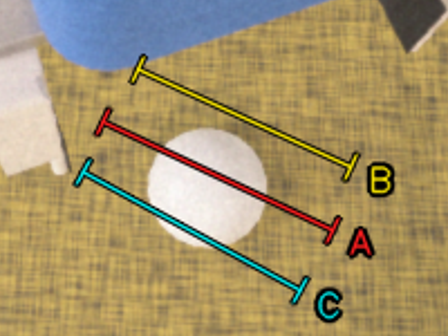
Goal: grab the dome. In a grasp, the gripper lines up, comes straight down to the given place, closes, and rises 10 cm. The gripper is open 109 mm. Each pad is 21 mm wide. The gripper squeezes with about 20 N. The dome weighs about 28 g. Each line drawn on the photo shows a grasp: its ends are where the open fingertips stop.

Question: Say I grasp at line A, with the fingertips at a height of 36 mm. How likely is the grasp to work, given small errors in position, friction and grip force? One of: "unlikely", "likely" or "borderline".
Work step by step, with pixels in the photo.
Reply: Open fingertips: (103, 122) and (332, 230)
Way in: clear.
Between the pads: nothing. They close 7 mm short of it.
Answer: unlikely
